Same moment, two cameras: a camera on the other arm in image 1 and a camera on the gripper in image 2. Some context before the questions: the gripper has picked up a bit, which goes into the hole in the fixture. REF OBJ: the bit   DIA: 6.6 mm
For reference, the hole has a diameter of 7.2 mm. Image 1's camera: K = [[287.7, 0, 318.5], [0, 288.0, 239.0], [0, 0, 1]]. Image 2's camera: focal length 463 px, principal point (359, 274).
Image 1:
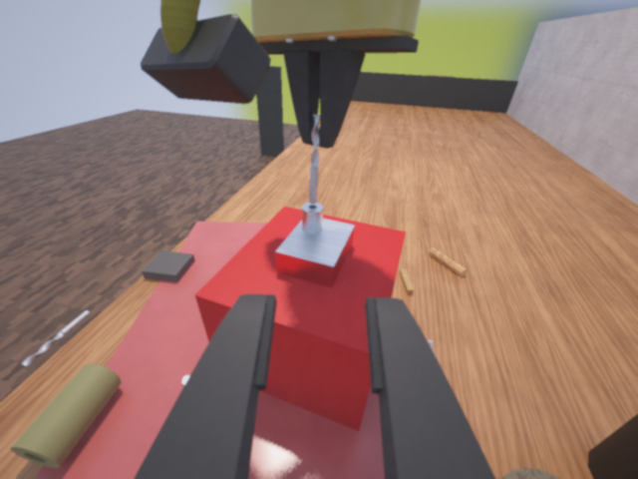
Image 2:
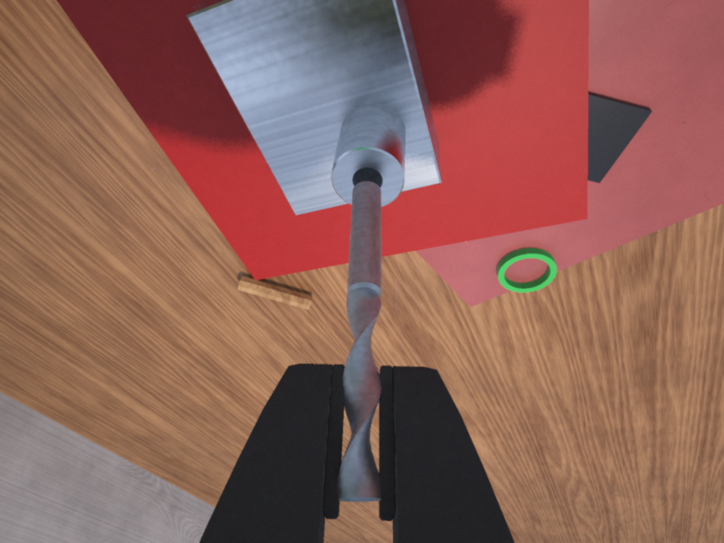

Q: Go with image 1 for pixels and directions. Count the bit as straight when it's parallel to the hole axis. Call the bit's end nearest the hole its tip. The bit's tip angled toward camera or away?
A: toward
